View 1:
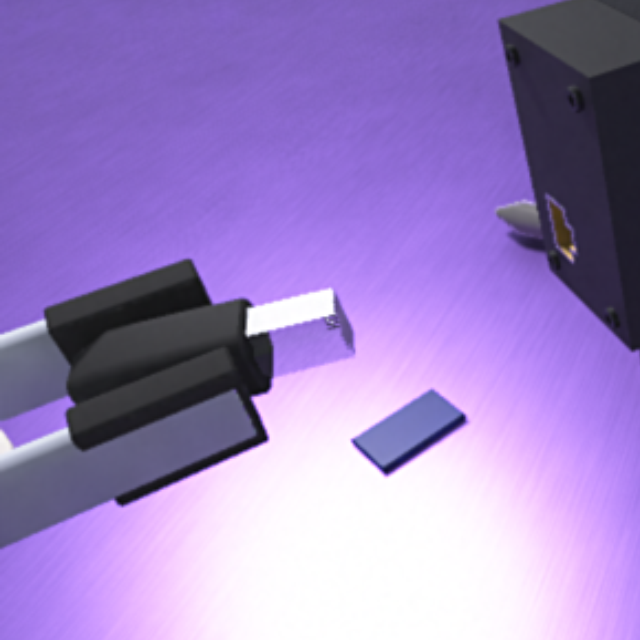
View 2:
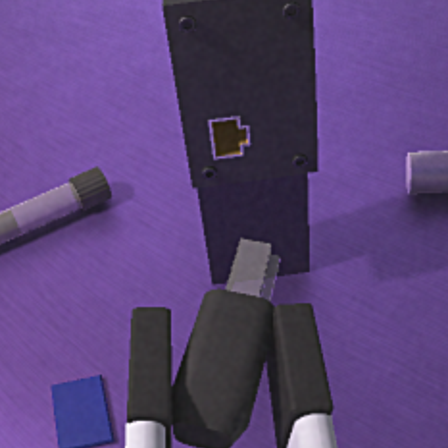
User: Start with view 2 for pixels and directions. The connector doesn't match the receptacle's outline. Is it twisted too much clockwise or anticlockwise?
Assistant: clockwise
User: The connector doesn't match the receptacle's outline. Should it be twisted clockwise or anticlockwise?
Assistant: anticlockwise
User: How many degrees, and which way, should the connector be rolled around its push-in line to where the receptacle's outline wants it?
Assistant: 8.3° counterclockwise.
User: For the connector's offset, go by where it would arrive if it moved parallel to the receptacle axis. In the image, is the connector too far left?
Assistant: No
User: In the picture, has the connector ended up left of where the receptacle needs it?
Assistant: No
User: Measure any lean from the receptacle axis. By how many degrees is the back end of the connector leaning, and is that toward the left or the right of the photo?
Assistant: 17.6°, toward the left.
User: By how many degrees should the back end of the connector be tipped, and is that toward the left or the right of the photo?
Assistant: 17.6°, toward the right.
